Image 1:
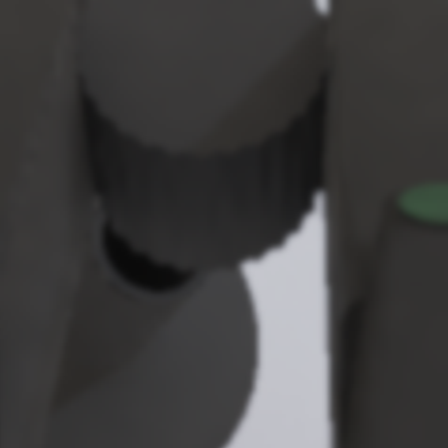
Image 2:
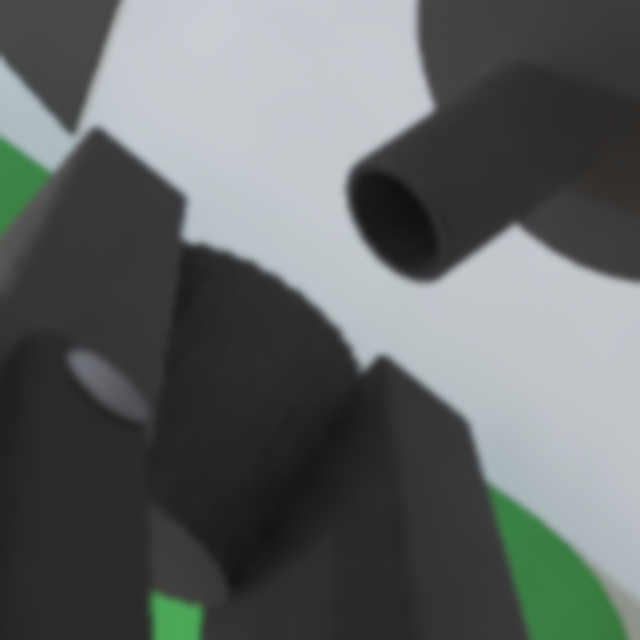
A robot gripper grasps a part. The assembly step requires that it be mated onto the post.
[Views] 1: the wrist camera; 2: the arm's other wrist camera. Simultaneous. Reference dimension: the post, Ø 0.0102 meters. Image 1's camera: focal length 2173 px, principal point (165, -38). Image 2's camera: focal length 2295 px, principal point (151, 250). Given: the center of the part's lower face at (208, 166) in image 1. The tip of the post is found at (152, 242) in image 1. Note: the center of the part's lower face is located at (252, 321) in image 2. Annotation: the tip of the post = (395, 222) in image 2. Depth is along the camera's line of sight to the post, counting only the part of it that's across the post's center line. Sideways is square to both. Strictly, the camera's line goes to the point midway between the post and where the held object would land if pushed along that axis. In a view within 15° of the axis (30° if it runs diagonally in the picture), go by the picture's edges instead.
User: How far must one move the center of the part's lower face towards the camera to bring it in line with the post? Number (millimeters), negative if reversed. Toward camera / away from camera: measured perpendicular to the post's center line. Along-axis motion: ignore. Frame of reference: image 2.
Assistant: 0.7

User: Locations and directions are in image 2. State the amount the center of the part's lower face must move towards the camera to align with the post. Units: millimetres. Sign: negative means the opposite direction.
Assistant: 0.7

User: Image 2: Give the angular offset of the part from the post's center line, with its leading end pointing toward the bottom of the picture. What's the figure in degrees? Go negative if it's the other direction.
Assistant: -20

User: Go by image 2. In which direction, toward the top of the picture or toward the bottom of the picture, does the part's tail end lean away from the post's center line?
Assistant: Down
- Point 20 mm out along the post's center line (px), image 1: (237, 140)
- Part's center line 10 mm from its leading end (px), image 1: (205, 98)
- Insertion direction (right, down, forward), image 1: [-0.30, 0.46, 0.83]
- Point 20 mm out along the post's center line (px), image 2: (187, 367)
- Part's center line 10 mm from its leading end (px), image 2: (175, 438)
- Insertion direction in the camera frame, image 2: [0.73, -0.48, 0.48]
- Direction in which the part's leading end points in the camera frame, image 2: [0.52, -0.75, 0.41]
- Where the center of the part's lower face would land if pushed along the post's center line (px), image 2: (390, 225)
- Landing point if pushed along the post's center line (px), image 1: (153, 233)

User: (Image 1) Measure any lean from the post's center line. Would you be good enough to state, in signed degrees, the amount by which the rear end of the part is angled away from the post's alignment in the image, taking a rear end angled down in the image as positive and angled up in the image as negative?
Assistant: -4°
